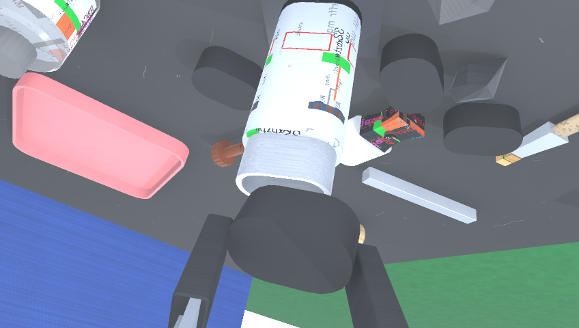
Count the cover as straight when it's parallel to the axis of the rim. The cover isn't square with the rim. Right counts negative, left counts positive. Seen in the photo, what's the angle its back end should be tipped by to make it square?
-9°
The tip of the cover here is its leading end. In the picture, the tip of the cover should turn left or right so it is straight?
left
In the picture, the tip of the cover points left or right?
right
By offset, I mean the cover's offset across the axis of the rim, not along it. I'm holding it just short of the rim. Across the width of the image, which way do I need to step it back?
To the left.
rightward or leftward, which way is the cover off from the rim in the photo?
rightward
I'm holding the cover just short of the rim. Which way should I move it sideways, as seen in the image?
Left.
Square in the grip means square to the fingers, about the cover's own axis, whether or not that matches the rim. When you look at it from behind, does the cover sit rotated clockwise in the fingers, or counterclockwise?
counterclockwise
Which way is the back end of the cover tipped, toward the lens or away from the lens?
Toward the lens
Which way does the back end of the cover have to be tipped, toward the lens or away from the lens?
Away from the lens
